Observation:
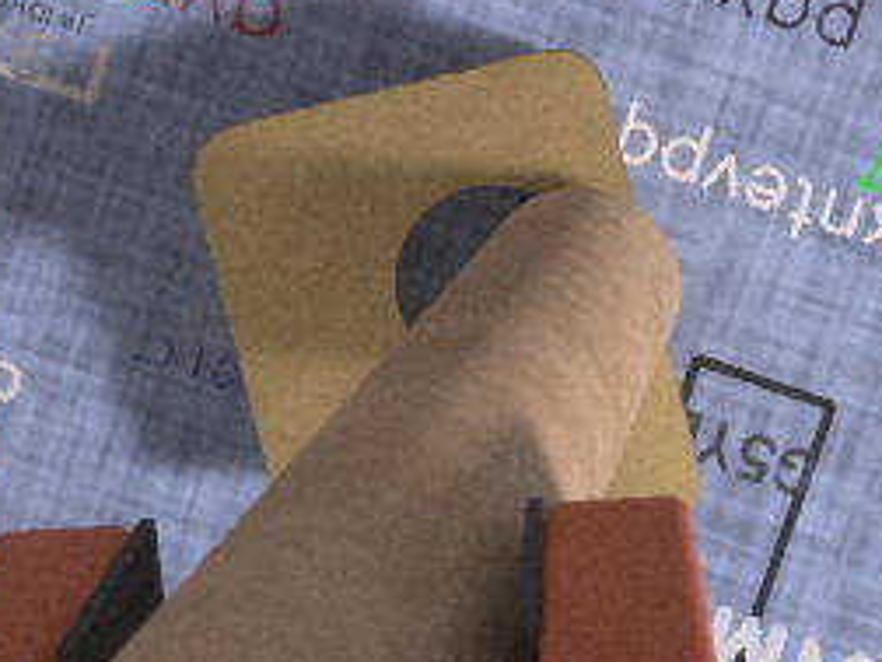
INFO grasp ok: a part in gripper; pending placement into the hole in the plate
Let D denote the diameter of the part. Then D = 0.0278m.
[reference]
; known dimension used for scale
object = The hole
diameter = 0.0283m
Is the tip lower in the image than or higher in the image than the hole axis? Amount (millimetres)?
1.1 mm higher

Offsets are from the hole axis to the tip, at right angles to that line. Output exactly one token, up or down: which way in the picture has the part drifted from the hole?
up

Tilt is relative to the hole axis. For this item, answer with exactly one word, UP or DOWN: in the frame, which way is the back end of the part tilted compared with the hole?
DOWN

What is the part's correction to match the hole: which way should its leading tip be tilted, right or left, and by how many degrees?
Left, 11.6 degrees

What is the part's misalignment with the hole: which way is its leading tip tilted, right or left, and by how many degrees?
Right, 11.6 degrees
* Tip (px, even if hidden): (585, 278)
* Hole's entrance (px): (492, 282)
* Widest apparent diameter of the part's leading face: 168 px
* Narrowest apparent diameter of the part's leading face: 155 px
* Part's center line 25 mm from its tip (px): (545, 341)

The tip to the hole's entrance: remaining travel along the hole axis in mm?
Can't tell exactly from nearly end-on: probably 0 to 18 mm. A look from the side would help.
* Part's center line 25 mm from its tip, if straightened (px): (586, 312)
